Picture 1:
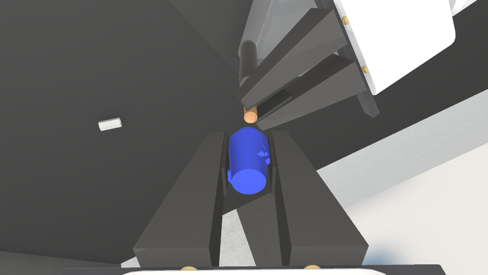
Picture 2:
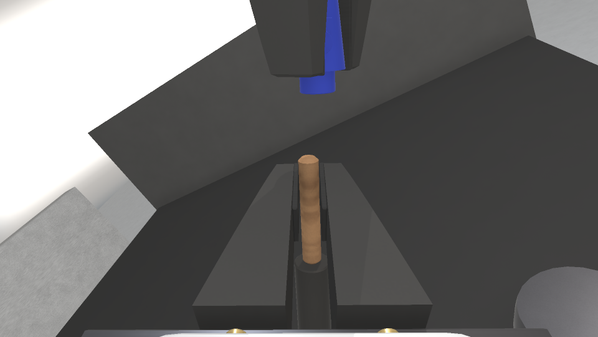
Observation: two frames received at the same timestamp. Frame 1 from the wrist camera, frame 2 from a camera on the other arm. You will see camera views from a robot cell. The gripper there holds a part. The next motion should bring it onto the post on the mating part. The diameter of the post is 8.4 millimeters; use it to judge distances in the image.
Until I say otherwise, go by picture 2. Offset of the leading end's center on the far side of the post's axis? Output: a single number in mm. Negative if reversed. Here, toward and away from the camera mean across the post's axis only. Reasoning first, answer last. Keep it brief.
Picture 2: leading end at (317,92), post at (308,156)
Picture 1: leading end at (248,136), post at (250,118)
Let g be the gap along the axis, d the offset away from picture 2's camera, and s the offset to the right in picture 2
s ≈ 4.5 mm
In picture 2 it looks 24.4 mm out along the axis: 0.95 g + 0.31 d - 0.01 s = 24.4
In picture 1 it looks -1.8 mm across the axis (right is positive): -0.87 d - 0.49 s = -1.8
Solving: g = 25.9 mm, d = -0.5 mm
Final answer: -0.5
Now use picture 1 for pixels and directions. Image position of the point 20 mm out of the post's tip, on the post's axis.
(251,137)
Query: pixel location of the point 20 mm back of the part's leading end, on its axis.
(248,160)
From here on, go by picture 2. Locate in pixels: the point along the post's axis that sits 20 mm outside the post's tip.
(306,107)
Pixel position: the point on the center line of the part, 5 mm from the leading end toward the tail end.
(317,78)
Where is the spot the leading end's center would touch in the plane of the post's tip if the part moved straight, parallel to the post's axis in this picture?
(319,156)
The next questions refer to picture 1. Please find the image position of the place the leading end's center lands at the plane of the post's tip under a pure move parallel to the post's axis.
(247,113)
